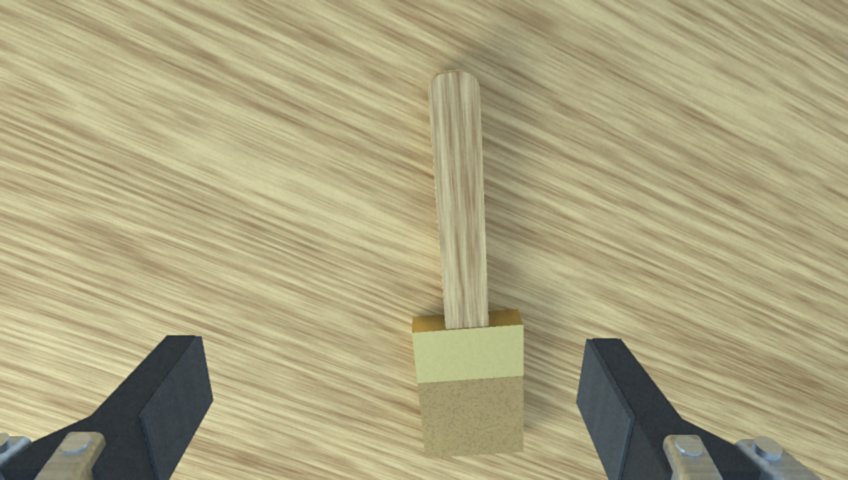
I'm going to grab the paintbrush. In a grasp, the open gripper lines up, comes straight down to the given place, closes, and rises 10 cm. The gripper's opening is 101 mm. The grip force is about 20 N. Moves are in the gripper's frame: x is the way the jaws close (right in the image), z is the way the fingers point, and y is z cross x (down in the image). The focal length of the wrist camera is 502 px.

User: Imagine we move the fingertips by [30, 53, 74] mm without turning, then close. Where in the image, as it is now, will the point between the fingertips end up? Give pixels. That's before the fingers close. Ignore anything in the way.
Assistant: [471, 365]

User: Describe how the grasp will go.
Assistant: It's held firmly, and lifts cleanly.
